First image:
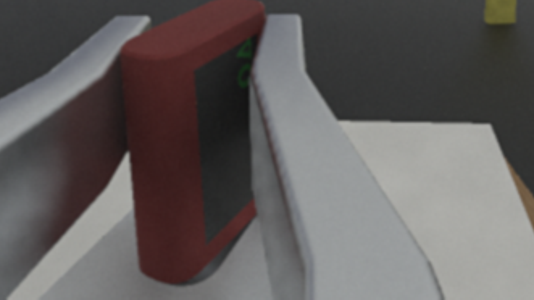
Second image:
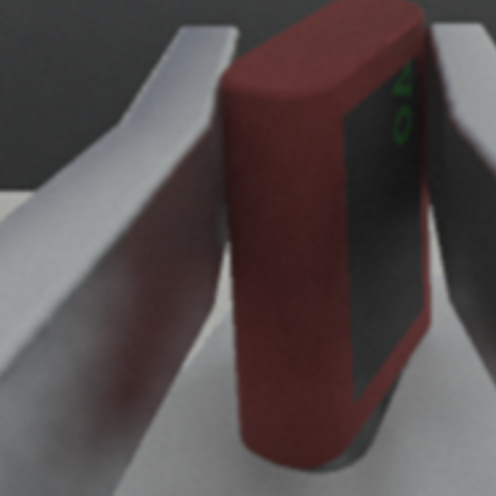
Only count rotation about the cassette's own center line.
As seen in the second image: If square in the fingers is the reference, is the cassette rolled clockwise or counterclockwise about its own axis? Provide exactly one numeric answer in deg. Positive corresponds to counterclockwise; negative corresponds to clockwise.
-30
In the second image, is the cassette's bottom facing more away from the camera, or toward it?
away
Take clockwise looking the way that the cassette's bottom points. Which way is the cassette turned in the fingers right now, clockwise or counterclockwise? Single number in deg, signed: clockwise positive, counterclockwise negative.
+30
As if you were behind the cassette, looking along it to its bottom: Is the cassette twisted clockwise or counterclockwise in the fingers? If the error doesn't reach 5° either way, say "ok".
clockwise
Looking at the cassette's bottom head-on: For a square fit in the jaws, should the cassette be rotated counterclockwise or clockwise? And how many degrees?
30° clockwise
